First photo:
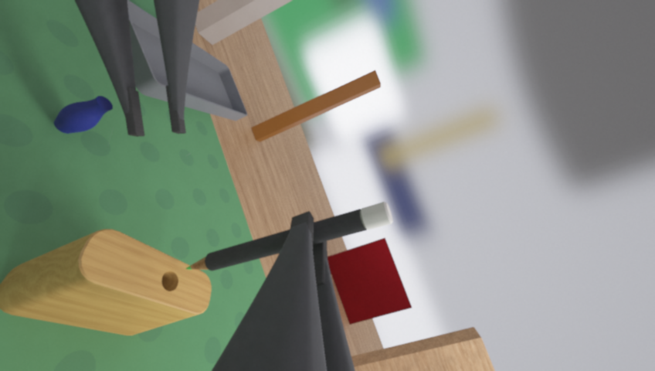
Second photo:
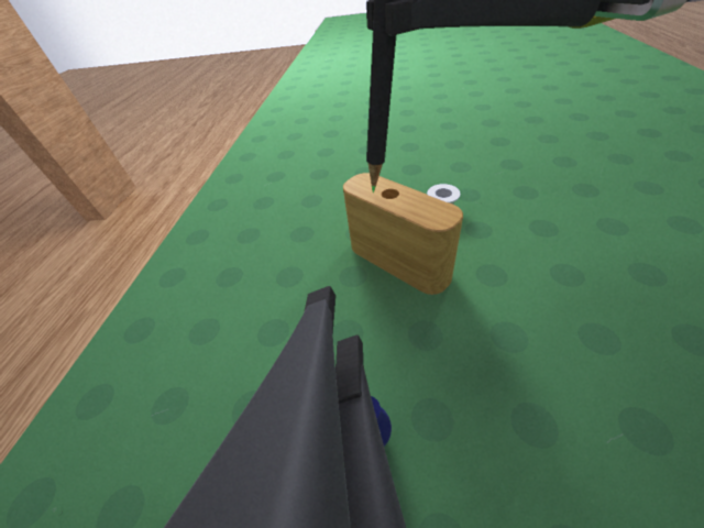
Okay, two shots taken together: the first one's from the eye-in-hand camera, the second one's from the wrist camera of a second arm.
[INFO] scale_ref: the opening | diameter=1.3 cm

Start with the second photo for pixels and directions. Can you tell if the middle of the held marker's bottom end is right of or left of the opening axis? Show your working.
Leading end at (373, 192), opening at (390, 193)
Gap along the axis ≈ 4.1 mm
Pushed straight in, it lands at (373, 197)
Its miss has a component of 16.7 px left
Scale that way ≈ 1.42 px/mm
Offset = 16.7 / 1.42 = 11.8 mm
So: Left

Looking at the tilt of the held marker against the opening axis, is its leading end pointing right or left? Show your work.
Leading end at (373, 192)
50 mm back along its center line: (378, 117)
If it were straight, that would be at (368, 119)
The difference has a component of 10.4 px right
At about 1.72 px/mm, that's 10.4 / 1.72 = 6.0 mm
Its tail end leans asin(6.0 / 50) = 7° that way, so its leading end points left
So: Left

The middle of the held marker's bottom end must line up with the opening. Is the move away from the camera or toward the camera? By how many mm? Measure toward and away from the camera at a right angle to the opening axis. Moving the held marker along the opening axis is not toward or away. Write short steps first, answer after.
The second photo: leading end at (373, 192), opening at (390, 193)
The first photo: leading end at (186, 268), opening at (170, 281)
Let g be the gap along the axis, d the offset away from the second photo's camera, and s the offset to the right in the second photo
s ≈ -11.8 mm
In the second photo it looks 1.6 mm out along the axis: 0.83 g + 0.56 d + 0.02 s = 1.6
In the first photo it looks -4.3 mm across the axis (down is positive): 0.99 d + 0.12 s = -4.3
Solving: g = 4.2 mm, d = -2.9 mm
So: Away, 2.9 mm

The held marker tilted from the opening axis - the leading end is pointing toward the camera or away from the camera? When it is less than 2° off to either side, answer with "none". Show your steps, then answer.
Leading end at (373, 192)
50 mm back along its center line: (378, 117)
If it were straight, that would be at (368, 119)
The difference has a component of 1.6 px away from the camera
At about 0.7 px/mm, that's 1.6 / 0.7 = 2.3 mm
Its tail end leans asin(2.3 / 50) = 3° that way, so its leading end points toward the camera
So: Toward
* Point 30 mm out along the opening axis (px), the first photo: (208, 267)
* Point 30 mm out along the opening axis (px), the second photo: (389, 154)
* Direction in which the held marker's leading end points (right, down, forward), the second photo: [-0.02, 0.72, 0.69]
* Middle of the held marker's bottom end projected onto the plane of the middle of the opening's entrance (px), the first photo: (181, 270)

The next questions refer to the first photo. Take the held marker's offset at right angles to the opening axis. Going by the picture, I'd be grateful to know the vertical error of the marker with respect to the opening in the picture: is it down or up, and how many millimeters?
Up, 4.1 mm
